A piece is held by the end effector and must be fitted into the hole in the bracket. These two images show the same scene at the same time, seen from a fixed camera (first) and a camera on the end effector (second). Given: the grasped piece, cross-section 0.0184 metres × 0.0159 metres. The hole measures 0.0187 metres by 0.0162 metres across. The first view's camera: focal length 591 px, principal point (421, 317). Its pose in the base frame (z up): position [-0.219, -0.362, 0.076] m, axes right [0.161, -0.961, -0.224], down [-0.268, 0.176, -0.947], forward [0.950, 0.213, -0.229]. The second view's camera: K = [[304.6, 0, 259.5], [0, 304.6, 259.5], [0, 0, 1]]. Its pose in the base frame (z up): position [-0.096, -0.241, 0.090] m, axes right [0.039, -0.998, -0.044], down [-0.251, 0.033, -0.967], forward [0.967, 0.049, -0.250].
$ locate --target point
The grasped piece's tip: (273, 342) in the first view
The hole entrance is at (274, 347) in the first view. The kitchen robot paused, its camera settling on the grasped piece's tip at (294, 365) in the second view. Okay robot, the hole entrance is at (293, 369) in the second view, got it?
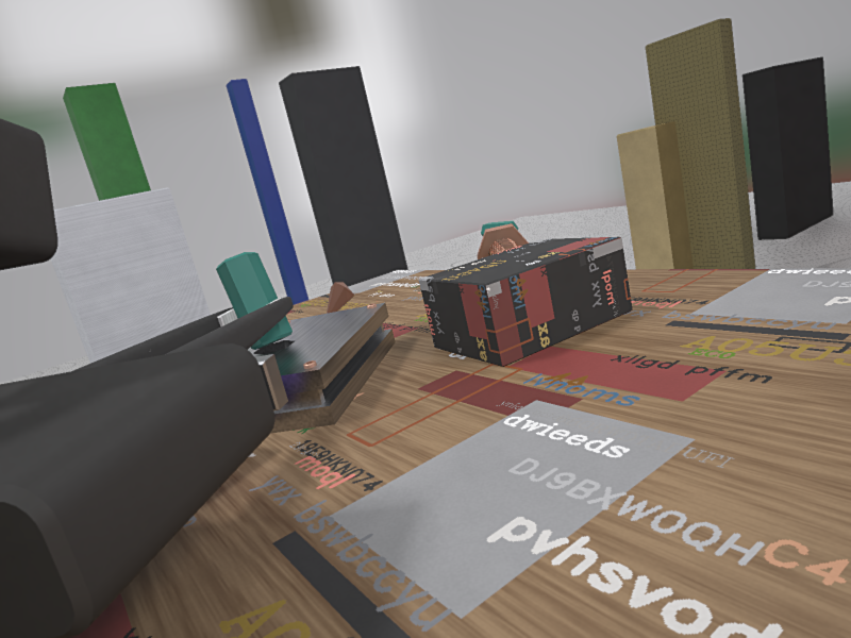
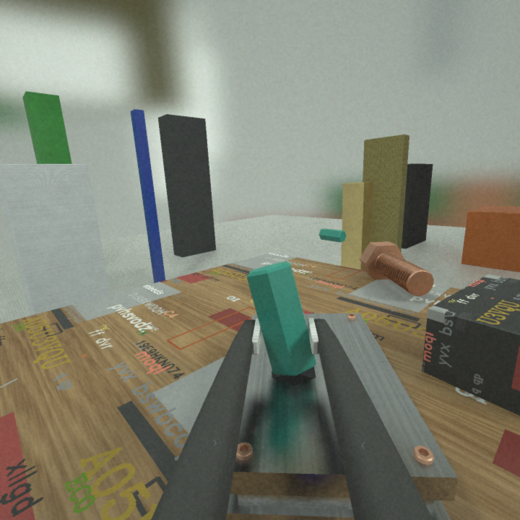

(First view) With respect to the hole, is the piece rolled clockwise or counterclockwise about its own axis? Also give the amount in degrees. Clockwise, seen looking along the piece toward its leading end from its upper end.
0°
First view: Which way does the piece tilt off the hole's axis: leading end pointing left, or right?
right
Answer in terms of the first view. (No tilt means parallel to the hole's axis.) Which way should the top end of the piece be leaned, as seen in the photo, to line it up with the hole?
Right
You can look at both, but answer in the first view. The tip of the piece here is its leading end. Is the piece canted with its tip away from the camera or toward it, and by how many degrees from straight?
Tip toward the camera, 15°
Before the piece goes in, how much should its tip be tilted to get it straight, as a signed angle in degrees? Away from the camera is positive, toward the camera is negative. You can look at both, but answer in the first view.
+15°
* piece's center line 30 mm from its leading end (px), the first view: (244, 277)
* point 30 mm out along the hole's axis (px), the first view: (253, 279)
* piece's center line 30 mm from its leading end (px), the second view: (274, 288)
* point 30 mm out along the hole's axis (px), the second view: (291, 295)
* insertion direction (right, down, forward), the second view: [0.04, 0.97, 0.25]
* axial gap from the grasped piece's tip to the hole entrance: 2.4 mm
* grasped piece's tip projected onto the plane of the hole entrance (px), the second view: (295, 371)
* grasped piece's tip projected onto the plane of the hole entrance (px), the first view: (274, 347)
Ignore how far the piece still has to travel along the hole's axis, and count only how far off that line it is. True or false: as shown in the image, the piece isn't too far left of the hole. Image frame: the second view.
True
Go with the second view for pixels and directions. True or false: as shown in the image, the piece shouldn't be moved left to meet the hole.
False
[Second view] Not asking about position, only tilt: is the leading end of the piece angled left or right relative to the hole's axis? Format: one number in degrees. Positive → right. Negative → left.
14
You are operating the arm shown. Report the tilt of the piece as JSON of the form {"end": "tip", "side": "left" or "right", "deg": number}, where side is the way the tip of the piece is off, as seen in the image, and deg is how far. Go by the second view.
{"end": "tip", "side": "right", "deg": 14}
